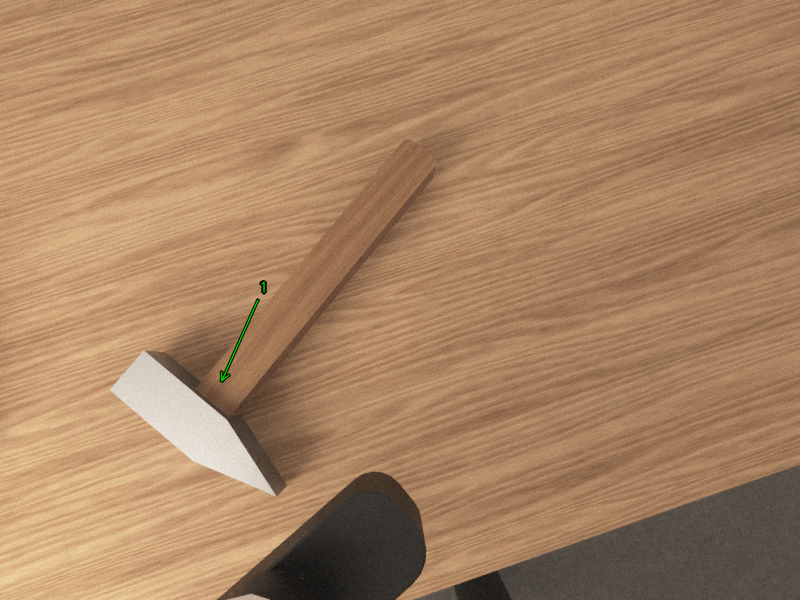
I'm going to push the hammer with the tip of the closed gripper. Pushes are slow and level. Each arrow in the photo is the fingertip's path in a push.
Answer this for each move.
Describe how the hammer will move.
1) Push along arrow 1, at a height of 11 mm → It slides, and turns clockwise by about 15° (seen from above).
